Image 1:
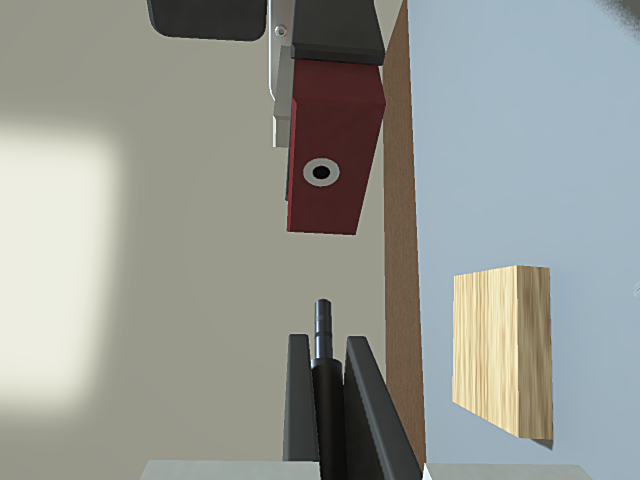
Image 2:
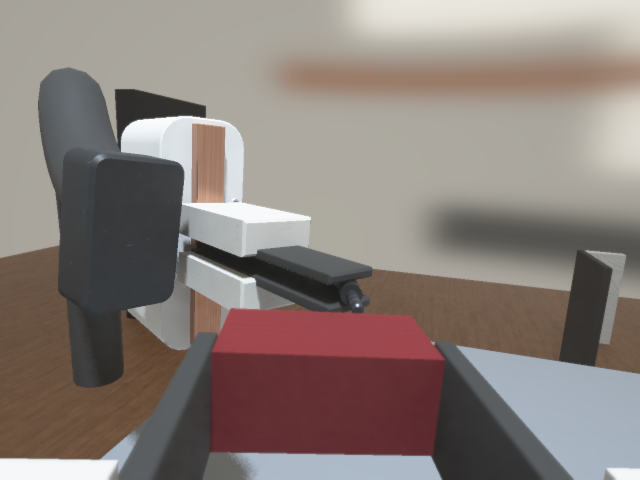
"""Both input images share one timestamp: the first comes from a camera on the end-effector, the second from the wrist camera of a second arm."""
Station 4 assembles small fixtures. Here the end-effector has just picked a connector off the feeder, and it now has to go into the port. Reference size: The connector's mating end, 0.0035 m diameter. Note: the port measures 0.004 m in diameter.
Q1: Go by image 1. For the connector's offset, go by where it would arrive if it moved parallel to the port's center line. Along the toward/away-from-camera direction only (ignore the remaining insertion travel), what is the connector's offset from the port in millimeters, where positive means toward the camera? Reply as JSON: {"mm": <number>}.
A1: {"mm": -14.3}

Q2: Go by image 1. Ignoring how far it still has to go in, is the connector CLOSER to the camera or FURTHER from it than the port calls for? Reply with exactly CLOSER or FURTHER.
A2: FURTHER
